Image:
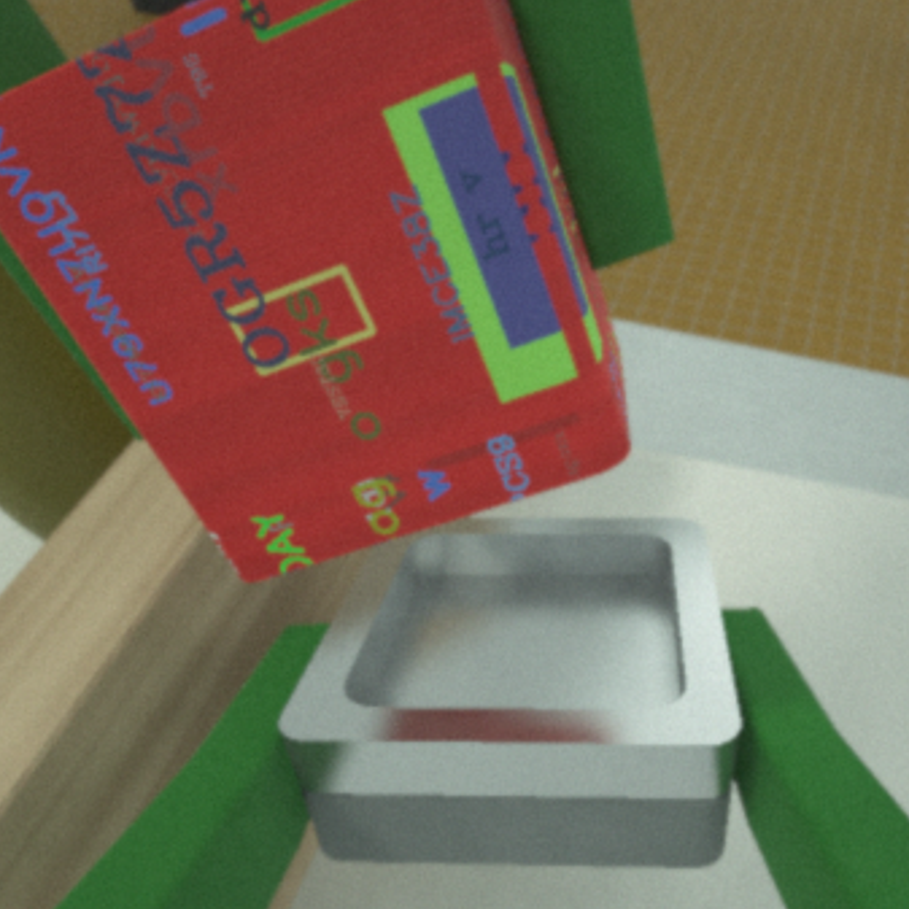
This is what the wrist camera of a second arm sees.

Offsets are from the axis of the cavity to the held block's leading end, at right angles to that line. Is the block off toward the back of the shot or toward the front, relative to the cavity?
Toward the front

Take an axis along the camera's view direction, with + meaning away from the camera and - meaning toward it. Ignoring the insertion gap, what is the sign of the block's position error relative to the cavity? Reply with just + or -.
-

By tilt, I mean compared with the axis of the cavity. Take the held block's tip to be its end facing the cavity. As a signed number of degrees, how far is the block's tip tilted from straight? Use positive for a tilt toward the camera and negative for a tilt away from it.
+4°

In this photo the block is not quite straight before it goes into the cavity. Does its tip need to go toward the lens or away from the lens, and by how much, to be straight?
Away from the lens, 4°

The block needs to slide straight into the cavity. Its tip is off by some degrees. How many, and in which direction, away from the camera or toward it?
4 degrees, toward the camera.

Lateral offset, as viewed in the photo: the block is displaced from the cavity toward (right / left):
Left

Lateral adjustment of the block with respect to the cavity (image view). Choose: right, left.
Right

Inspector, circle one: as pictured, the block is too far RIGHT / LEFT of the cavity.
Left

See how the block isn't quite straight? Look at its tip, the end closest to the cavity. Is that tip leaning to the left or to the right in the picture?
Right
